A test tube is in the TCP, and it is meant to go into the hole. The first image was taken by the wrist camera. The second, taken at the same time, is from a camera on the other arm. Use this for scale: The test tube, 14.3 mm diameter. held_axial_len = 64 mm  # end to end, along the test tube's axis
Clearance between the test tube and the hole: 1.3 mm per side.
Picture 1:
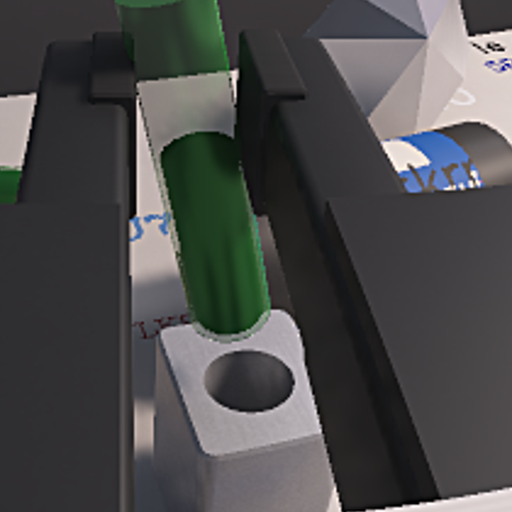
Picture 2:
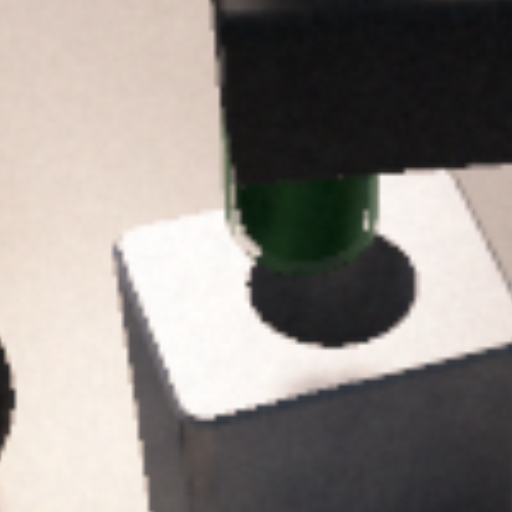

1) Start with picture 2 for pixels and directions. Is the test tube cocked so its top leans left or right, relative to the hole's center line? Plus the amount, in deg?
1.9° right
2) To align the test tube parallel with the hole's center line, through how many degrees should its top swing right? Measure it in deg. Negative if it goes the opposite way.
-1.9
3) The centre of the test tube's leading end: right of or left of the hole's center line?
Left
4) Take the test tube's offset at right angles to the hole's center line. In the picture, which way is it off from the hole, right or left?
left
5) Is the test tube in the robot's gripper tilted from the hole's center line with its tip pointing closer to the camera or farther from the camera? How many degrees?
11.9° farther
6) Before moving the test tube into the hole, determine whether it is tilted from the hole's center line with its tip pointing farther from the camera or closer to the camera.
Farther
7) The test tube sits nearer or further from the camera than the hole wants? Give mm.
Nearer, 4 mm.
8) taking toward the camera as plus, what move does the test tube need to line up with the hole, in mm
-4 mm
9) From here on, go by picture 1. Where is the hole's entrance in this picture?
[249, 380]
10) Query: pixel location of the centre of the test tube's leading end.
[231, 317]
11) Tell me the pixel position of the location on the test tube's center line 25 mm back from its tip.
[209, 207]
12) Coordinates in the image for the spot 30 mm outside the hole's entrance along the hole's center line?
[263, 254]
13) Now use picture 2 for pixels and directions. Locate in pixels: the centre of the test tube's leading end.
[302, 217]
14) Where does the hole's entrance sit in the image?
[332, 285]
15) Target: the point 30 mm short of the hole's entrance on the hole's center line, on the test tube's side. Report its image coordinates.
[321, 57]
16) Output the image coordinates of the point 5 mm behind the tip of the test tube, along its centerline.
[301, 188]
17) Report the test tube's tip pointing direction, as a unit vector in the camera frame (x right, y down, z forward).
[-0.17, 0.44, 0.88]
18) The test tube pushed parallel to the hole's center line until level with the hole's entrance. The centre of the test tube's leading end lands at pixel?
[308, 316]
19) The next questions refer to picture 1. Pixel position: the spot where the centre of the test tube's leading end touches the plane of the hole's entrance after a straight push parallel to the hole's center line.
[226, 370]
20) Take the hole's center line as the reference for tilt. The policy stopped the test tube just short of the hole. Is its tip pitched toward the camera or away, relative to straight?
Its tip is pitched away from the camera.
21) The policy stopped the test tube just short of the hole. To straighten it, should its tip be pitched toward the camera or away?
Its tip should be pitched toward the camera.
